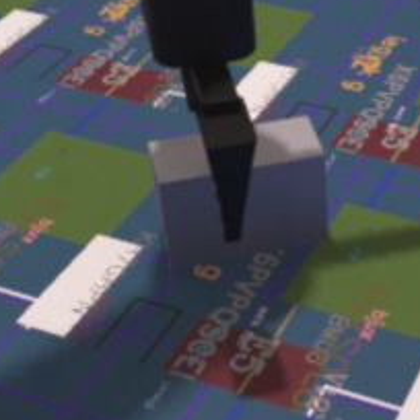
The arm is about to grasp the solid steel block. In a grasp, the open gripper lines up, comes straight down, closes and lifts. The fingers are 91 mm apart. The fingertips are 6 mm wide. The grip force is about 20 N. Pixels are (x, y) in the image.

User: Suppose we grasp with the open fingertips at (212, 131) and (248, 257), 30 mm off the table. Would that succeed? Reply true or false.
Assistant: true
